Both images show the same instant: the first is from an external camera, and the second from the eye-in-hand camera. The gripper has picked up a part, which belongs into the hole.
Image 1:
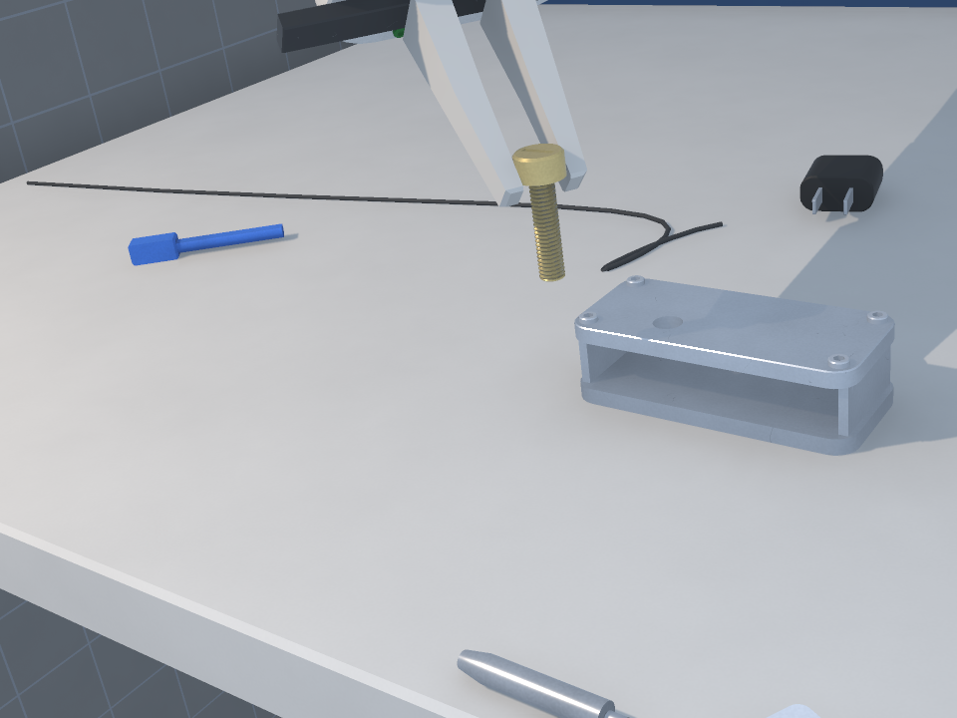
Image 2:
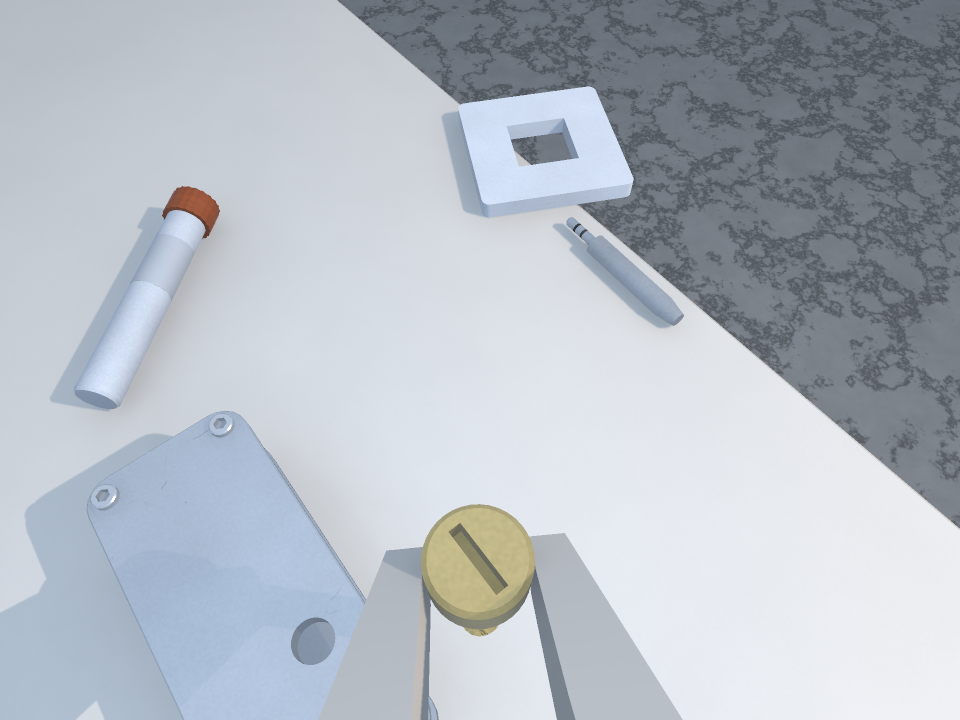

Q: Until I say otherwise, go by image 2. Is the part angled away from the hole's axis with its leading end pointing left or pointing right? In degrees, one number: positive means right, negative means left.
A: -0.5
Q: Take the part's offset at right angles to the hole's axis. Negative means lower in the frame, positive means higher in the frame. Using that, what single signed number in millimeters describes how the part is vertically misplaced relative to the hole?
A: +1.0 mm
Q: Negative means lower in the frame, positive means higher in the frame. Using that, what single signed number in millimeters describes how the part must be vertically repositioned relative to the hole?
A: -1.0 mm
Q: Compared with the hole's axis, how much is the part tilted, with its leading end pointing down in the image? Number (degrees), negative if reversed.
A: +0.1
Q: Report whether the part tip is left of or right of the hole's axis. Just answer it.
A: right
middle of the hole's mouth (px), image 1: (667, 322)
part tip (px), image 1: (552, 276)
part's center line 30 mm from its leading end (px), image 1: (541, 182)
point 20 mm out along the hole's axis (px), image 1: (663, 264)
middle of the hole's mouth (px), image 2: (313, 640)
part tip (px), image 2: (480, 613)
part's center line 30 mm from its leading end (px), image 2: (478, 575)
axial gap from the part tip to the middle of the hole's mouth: 25.1 mm
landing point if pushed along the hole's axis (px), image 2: (482, 635)
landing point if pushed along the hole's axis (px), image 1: (560, 350)
